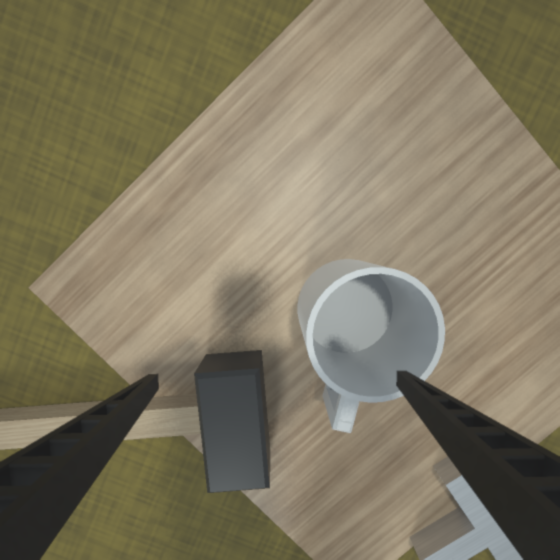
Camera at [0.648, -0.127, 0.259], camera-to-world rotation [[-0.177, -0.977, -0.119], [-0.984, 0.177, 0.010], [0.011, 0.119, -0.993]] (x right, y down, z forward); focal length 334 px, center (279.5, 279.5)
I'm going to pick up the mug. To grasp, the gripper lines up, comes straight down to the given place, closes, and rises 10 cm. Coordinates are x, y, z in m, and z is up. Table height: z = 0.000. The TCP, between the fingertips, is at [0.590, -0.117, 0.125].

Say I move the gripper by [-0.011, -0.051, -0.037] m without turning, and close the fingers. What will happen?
The fingers miss it, and close on air.
